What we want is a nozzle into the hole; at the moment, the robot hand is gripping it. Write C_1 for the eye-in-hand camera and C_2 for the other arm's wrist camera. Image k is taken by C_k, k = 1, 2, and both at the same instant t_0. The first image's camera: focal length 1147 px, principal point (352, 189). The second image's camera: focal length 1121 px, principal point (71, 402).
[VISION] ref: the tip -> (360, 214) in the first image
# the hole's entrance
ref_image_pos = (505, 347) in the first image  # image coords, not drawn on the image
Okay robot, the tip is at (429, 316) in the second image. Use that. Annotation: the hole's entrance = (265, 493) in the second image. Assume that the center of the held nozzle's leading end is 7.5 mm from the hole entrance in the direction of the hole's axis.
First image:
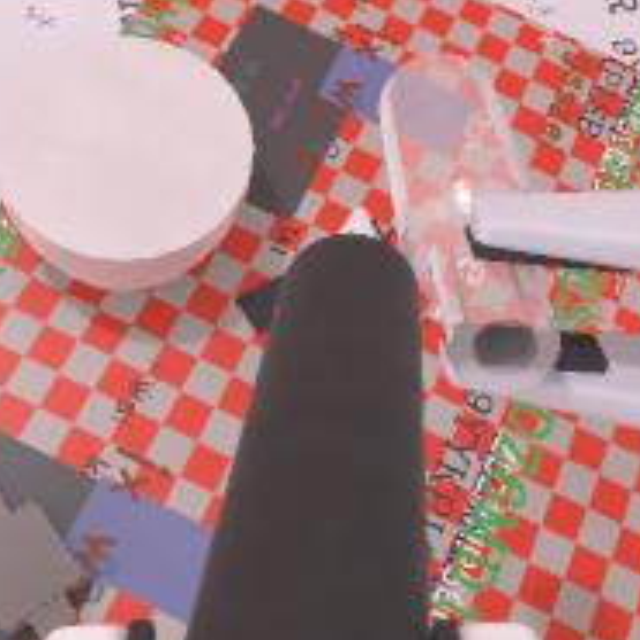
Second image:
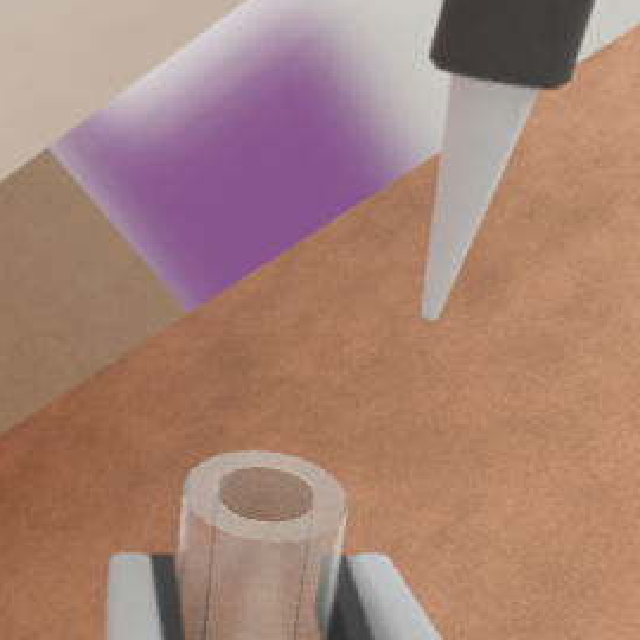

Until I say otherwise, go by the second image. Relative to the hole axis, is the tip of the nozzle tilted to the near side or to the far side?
near side

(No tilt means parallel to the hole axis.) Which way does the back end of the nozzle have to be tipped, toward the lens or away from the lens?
Toward the lens

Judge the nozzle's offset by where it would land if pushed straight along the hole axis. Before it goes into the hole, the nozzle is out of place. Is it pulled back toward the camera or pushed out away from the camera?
Pushed out

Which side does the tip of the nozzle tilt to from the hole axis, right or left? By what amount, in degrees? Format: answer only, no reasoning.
5.3° left
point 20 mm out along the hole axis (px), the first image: (530, 436)
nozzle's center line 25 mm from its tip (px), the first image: (351, 290)
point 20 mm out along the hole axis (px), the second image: (286, 303)
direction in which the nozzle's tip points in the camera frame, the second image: [-0.14, 0.91, 0.40]
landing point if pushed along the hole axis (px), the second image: (418, 375)
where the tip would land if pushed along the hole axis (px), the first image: (357, 188)

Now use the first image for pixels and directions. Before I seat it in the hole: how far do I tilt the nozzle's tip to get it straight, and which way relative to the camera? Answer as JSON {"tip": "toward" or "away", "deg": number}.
{"tip": "toward", "deg": 8.8}

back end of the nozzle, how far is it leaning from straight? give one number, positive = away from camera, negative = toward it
-8.8°
